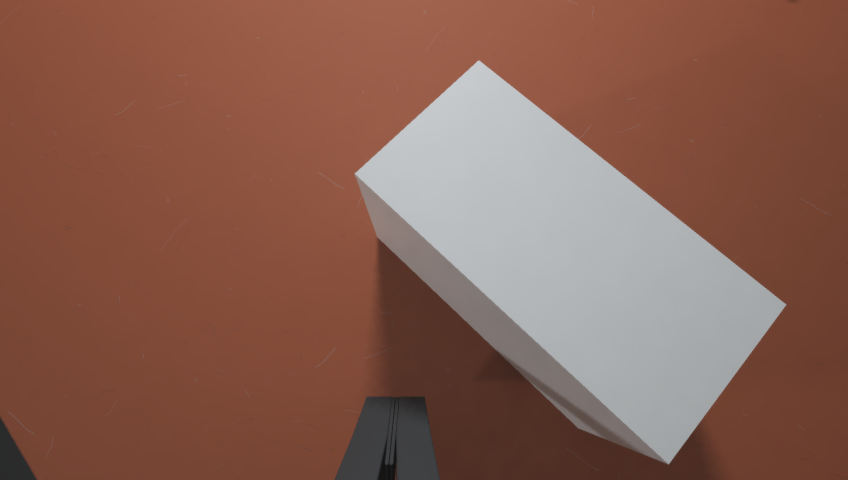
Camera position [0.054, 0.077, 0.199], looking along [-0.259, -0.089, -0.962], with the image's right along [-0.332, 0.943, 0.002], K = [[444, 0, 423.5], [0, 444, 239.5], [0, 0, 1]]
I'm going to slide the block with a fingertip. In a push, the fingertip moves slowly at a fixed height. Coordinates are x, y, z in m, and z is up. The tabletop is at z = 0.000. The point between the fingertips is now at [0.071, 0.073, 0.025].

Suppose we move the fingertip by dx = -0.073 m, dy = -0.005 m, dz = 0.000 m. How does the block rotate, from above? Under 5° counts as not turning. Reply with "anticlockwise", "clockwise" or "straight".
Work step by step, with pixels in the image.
The push goes from [395, 409] to [447, 226].
In the image, it goes mostly up.
The center of mass is at [533, 262]. Projected to the push's height, it's at [527, 268].
The push's line passes left of the center of mass.
Pushing up, left of the center of mass, turns it clockwise.
Answer: clockwise
